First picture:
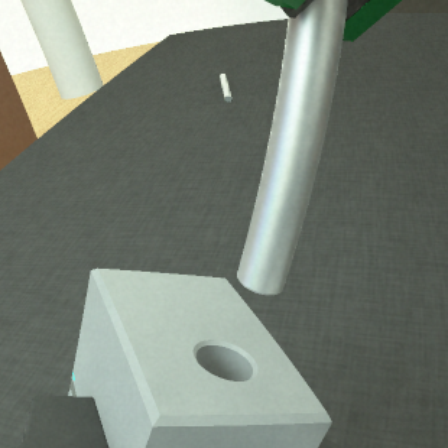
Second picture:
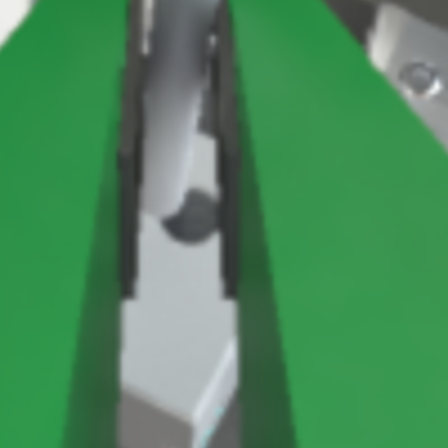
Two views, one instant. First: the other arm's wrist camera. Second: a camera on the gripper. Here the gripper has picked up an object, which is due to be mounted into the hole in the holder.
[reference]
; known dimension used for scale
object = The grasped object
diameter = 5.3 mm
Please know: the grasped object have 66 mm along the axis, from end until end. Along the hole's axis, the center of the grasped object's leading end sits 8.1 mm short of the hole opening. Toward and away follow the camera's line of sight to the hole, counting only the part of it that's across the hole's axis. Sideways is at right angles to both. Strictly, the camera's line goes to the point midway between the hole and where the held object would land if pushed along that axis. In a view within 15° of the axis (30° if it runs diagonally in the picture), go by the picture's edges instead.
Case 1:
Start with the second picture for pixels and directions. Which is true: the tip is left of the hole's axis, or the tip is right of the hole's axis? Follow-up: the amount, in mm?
3.4 mm left

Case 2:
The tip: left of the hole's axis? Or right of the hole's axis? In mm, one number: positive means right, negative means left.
-3.4

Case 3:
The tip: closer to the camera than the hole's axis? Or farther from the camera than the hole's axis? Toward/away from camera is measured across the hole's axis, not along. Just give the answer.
closer

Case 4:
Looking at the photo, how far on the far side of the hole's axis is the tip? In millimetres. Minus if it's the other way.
-1.2

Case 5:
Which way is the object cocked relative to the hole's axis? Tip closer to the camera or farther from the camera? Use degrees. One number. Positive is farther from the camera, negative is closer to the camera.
0

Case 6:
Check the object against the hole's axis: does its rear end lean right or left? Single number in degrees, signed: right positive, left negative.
2
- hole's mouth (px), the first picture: (225, 359)
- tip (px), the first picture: (259, 284)
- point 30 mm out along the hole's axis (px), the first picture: (303, 79)
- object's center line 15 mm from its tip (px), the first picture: (294, 149)
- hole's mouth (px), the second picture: (189, 214)
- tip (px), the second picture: (158, 195)
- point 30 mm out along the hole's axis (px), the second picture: (198, 97)
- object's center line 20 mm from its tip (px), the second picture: (169, 115)
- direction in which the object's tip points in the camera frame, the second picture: [-0.06, 0.54, 0.84]
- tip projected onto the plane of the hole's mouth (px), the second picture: (157, 222)
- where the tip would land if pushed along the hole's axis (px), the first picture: (237, 347)
